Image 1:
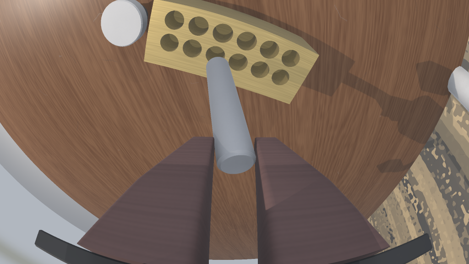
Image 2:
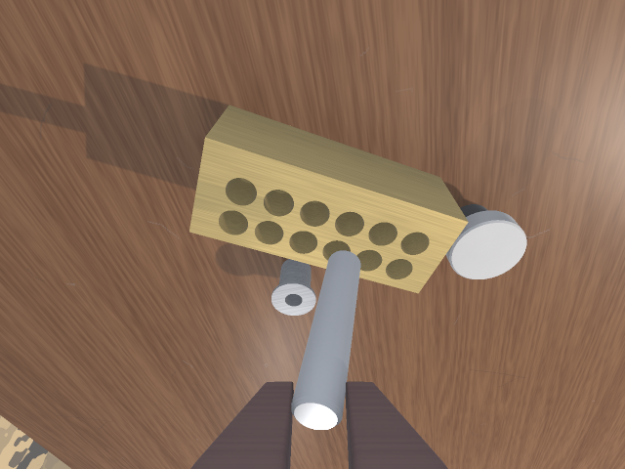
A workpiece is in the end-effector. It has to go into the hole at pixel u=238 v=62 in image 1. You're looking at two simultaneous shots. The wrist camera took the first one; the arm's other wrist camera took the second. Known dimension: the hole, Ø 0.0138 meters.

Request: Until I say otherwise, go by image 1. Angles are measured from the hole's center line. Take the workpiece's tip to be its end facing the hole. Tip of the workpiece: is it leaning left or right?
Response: Left.
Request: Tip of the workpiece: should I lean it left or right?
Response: Right.
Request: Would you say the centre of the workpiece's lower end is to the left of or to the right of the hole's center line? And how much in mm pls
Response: 13.2 mm left
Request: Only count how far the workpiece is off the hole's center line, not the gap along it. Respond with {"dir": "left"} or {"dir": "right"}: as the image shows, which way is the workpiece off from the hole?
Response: {"dir": "left"}
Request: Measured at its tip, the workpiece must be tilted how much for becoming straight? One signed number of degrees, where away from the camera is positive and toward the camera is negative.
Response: +3°
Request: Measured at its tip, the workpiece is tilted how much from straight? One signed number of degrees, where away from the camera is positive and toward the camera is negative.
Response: -3°
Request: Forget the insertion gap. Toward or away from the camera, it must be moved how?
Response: Away from the camera
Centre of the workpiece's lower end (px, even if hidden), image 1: (217,66)
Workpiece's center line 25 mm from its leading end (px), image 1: (222,89)
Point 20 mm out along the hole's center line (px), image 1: (238,74)
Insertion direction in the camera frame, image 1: [0.01, -0.68, 0.73]
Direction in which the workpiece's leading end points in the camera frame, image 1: [-0.16, -0.72, 0.67]
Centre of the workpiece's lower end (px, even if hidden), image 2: (344,262)
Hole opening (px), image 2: (314,214)
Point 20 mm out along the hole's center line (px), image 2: (314,239)
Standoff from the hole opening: 25.4 mm
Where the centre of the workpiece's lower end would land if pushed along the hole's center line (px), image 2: (341,228)
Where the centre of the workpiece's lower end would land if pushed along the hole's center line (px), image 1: (220,51)
